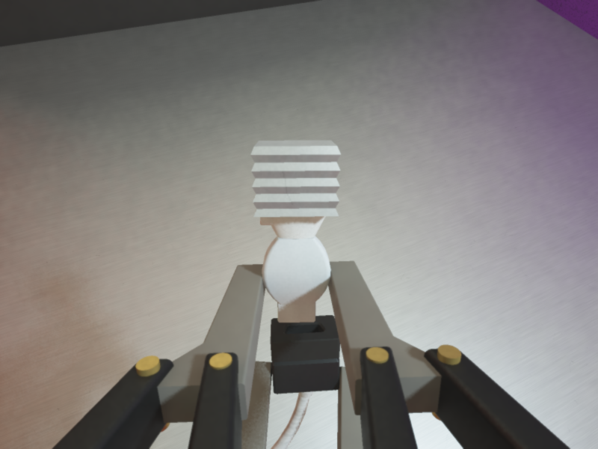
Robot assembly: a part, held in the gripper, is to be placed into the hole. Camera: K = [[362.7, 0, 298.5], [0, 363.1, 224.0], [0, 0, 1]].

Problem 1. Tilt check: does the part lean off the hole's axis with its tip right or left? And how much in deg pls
Left, 1.4 degrees

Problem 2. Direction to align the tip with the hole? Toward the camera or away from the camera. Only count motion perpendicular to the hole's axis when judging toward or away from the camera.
Away

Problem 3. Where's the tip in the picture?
[296, 319]

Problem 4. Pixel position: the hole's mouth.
[303, 327]

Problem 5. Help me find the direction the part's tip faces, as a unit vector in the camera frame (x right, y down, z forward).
[0.00, 0.95, 0.32]

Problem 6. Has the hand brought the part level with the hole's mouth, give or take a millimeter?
No

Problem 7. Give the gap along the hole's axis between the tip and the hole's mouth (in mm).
7.4 mm

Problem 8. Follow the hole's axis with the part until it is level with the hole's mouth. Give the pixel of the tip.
[297, 337]

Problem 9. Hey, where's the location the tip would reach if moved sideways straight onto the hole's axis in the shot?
[303, 310]
